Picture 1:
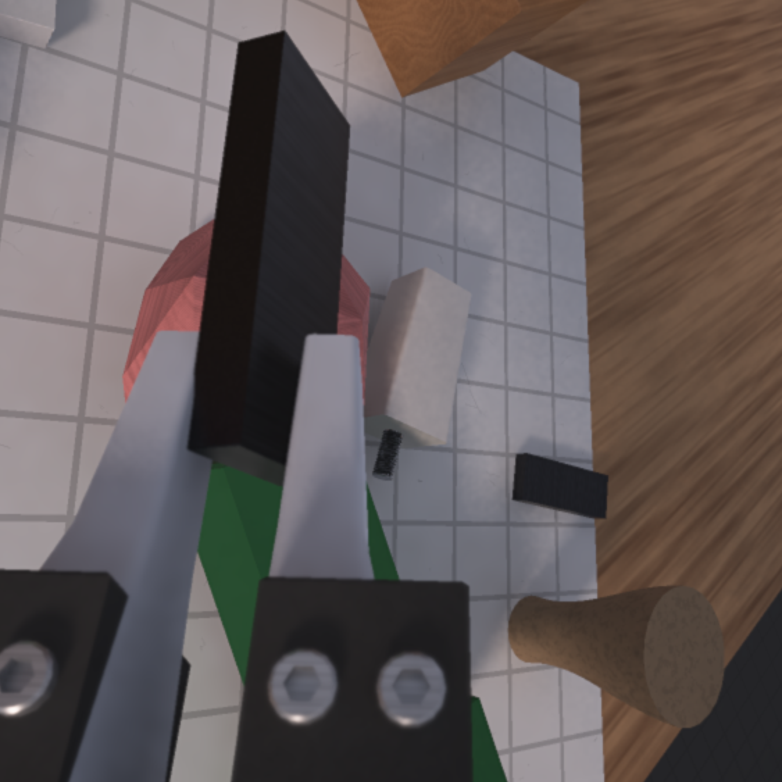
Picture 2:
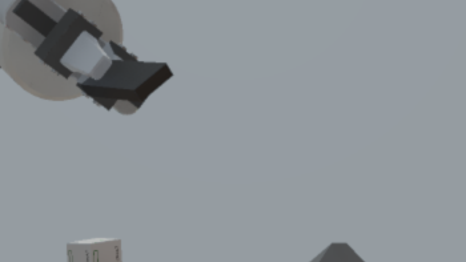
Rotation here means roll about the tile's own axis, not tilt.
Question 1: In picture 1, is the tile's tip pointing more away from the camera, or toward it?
Away
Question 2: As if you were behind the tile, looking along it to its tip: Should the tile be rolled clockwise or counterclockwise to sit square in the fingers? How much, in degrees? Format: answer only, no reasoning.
Clockwise, 19.9 deg
